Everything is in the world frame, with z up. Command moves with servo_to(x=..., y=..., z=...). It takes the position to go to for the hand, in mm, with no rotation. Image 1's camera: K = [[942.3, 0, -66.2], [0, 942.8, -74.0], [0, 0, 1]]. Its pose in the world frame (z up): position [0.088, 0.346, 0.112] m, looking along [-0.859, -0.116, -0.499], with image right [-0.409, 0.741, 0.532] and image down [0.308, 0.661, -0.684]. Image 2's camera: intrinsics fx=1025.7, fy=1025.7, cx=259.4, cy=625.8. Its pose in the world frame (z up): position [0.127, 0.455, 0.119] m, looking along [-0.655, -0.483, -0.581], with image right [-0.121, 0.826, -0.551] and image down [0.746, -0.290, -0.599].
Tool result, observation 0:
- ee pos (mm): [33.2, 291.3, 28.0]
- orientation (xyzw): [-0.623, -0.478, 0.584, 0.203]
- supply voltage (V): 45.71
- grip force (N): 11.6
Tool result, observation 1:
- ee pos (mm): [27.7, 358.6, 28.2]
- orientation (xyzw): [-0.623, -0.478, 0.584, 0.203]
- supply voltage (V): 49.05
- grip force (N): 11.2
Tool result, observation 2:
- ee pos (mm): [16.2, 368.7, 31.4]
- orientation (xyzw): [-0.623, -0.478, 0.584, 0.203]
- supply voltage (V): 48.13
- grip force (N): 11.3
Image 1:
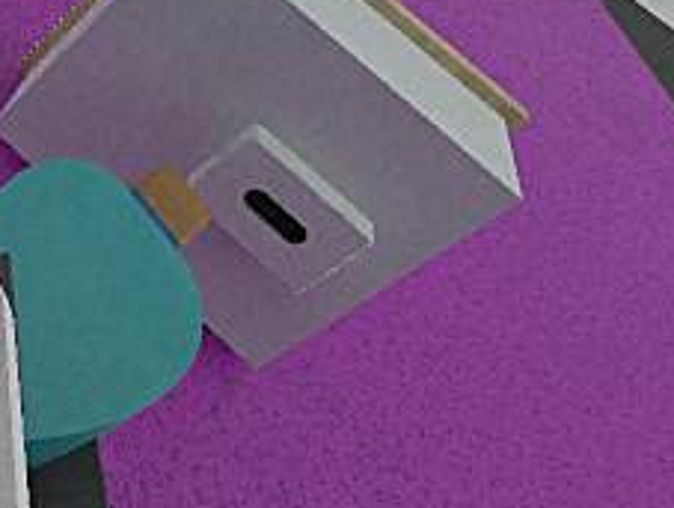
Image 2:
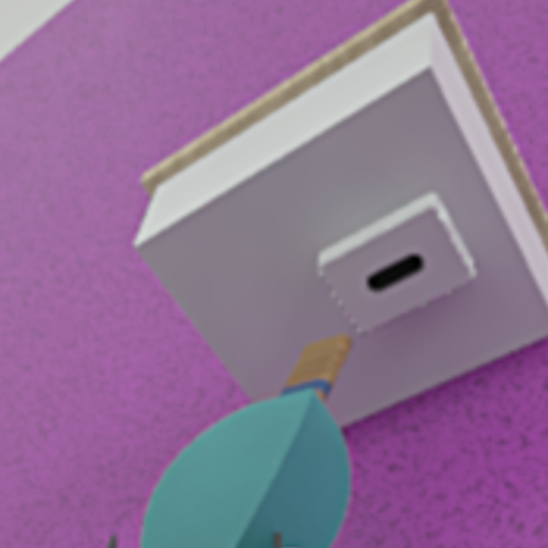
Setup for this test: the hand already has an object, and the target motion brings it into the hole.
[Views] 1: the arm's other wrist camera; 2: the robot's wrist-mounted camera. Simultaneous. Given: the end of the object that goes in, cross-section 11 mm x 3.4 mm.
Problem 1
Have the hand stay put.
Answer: servo_to(x=16.2, y=368.7, z=31.4)
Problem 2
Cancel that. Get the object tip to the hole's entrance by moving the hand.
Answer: servo_to(x=6.5, y=383.8, z=33.7)
